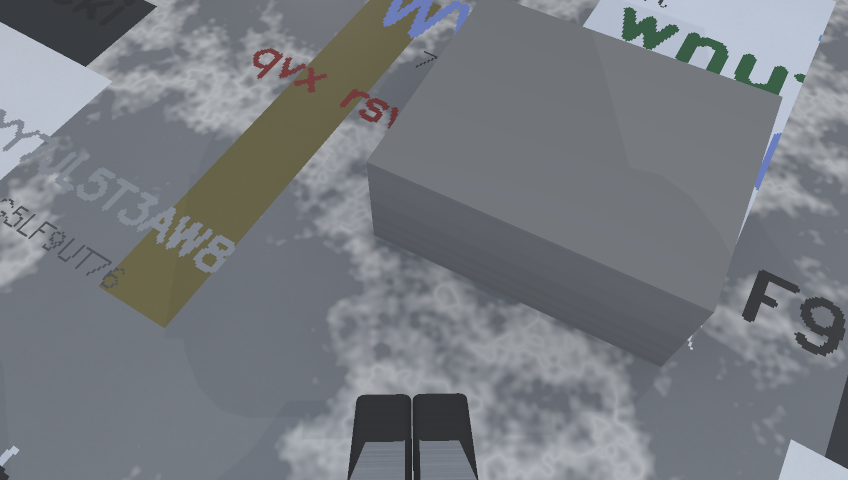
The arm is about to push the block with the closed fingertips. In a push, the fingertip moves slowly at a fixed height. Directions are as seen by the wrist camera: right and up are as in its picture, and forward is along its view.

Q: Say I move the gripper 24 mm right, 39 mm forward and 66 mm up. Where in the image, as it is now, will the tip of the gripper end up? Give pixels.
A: (516, 105)

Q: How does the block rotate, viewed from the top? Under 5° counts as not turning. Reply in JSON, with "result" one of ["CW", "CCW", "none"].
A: {"result": "CW"}
